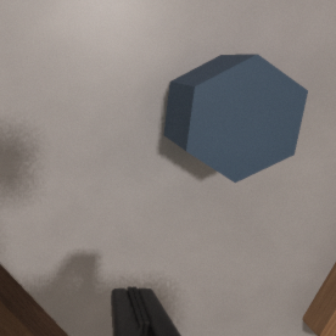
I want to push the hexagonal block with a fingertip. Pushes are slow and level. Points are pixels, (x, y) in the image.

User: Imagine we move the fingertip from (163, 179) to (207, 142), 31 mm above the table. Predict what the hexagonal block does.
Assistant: It slides along with almost no turn.
